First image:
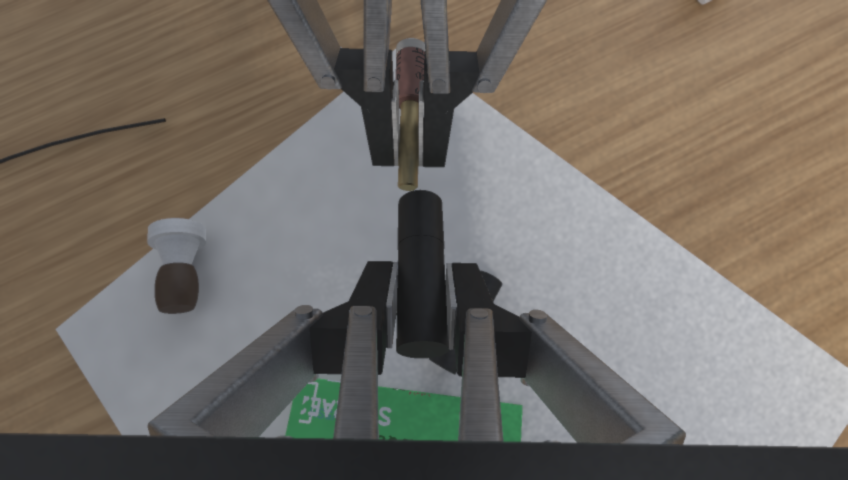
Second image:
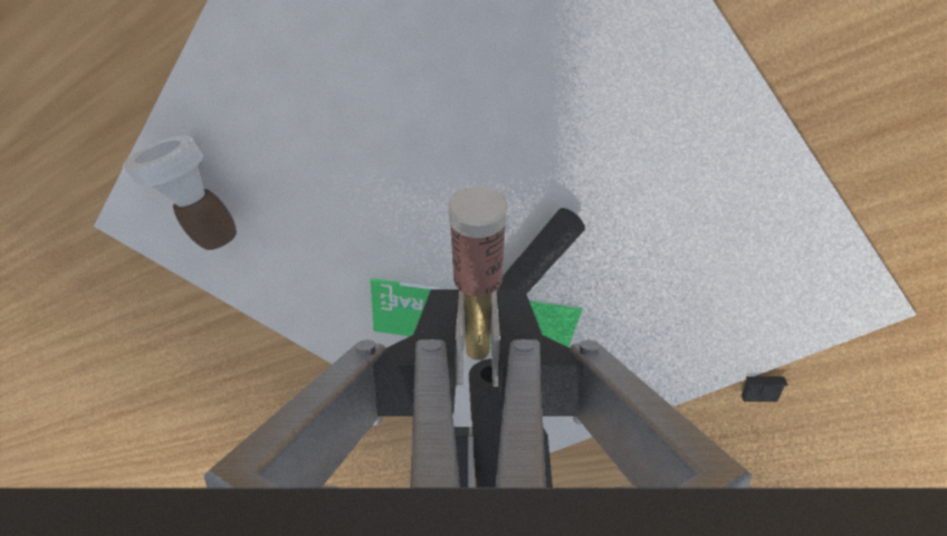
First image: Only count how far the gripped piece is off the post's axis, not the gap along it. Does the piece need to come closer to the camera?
No.

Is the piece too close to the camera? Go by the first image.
Yes.

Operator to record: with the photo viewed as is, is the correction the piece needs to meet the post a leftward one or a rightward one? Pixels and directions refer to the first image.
Leftward

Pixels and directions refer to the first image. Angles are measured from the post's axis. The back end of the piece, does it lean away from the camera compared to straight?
No

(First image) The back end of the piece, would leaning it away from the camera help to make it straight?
Yes
